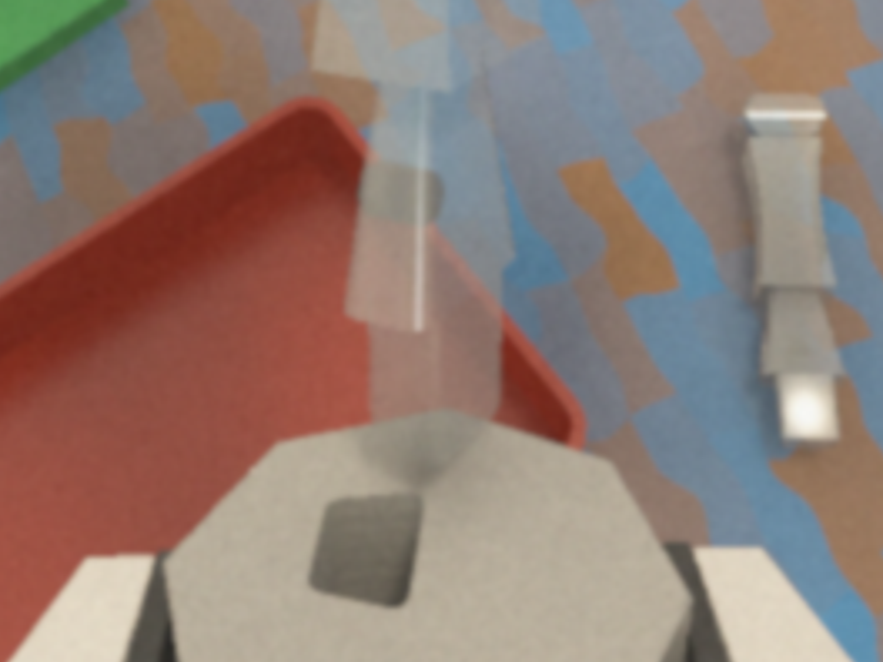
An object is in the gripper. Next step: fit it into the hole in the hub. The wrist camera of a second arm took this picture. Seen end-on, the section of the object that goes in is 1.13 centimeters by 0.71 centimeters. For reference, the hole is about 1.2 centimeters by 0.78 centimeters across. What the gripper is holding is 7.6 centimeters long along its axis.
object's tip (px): (433, 425)
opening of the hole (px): (366, 545)
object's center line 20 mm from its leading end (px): (432, 195)
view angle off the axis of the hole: 45°
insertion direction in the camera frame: [0.04, 0.88, 0.48]
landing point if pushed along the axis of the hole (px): (434, 459)
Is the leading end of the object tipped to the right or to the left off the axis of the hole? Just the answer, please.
left
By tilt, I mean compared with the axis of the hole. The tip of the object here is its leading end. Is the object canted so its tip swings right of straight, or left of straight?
Left
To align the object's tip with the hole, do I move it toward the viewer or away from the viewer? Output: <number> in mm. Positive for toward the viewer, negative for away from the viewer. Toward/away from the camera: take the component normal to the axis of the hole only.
+9.2
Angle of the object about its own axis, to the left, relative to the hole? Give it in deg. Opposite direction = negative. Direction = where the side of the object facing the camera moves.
+22
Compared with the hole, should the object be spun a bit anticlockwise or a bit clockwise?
anticlockwise
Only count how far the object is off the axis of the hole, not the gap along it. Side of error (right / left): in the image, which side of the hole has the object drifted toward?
Right
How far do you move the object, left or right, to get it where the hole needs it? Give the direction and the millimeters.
5.7 mm left
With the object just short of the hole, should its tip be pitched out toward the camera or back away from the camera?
Back away from the camera
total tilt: 9°
